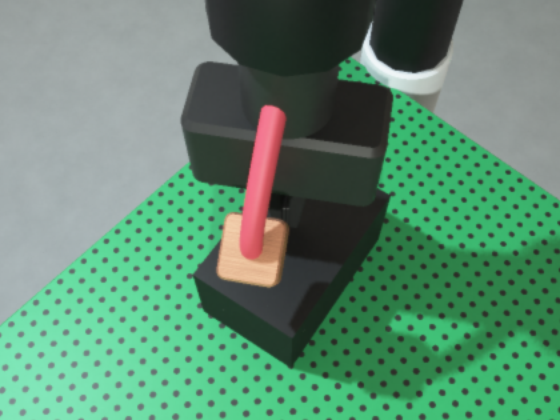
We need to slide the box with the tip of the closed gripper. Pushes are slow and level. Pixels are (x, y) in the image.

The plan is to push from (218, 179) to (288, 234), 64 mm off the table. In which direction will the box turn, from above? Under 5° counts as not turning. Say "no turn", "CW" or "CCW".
no turn
